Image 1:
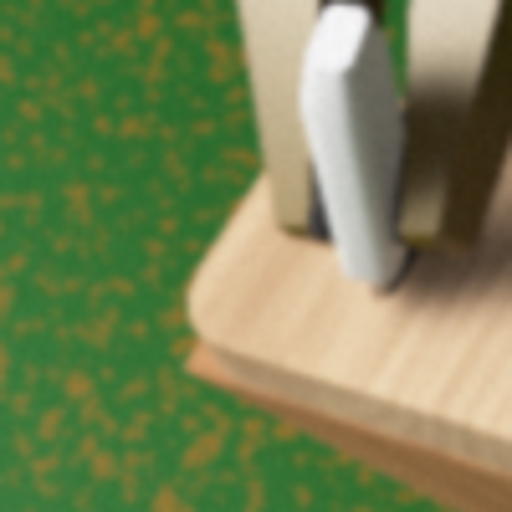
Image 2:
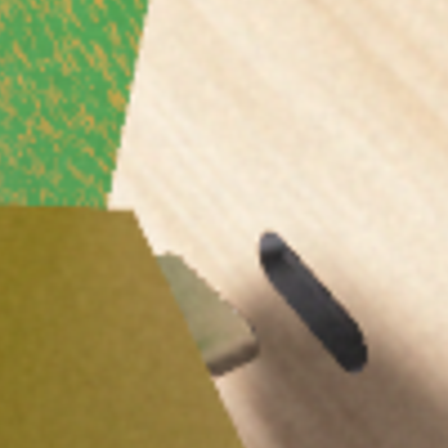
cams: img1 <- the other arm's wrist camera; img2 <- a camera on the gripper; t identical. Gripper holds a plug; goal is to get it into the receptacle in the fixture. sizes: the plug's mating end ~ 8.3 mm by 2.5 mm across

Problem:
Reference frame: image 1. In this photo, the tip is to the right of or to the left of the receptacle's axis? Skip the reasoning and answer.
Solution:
Left
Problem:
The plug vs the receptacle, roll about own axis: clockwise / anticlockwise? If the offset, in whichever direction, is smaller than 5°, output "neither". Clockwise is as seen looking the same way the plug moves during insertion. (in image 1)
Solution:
Anticlockwise
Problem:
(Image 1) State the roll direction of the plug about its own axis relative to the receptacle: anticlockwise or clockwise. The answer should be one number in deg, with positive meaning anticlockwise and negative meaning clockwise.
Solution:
11.8
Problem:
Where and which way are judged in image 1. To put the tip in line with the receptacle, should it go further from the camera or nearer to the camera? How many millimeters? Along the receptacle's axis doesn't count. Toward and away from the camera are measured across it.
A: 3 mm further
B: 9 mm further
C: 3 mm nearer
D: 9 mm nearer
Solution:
A
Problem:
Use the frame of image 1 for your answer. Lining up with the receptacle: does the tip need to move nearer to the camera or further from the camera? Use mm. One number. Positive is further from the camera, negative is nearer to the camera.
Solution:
3
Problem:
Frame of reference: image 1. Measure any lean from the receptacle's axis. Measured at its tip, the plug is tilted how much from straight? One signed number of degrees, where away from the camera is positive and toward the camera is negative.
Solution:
+7.9°
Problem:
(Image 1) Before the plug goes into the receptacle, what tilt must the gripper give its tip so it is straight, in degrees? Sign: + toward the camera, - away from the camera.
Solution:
+7.9°
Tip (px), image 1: (387, 272)
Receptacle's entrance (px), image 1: (397, 270)
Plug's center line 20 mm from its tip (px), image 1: (367, 177)
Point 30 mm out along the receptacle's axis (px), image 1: (323, 113)
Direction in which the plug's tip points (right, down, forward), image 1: [0.21, 0.46, 0.86]
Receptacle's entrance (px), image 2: (310, 300)
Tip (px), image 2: (214, 301)
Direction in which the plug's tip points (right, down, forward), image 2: [0.87, -0.35, 0.36]
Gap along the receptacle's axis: 4 mm
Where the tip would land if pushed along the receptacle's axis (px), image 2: (273, 282)
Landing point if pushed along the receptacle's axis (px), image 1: (395, 289)
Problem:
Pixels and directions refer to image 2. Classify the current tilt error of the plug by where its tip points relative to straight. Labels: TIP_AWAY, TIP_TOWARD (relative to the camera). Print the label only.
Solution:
TIP_TOWARD
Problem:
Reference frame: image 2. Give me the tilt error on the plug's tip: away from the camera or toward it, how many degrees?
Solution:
Toward the camera, 8.5°
